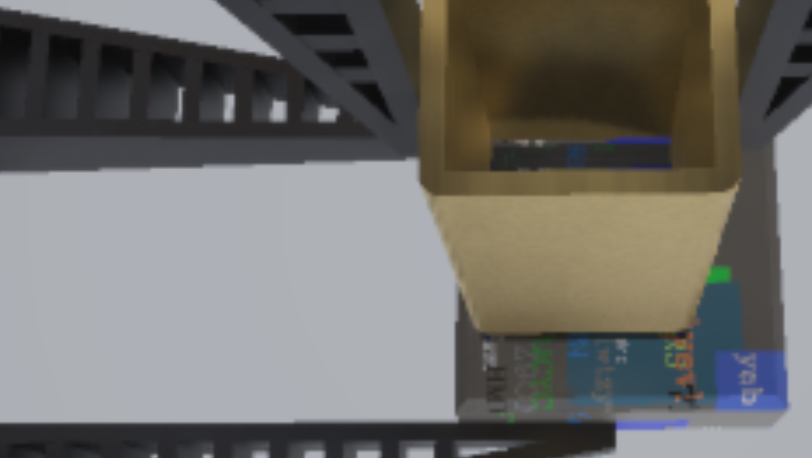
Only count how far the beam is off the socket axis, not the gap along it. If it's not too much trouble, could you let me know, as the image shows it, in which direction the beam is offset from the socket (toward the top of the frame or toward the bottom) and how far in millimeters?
Toward the bottom of the frame, 4.2 mm

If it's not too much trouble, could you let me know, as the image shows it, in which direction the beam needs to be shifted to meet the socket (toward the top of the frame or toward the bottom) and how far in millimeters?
Toward the top of the frame, 4.2 mm

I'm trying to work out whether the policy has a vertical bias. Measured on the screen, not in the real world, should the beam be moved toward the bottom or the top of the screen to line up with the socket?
Top
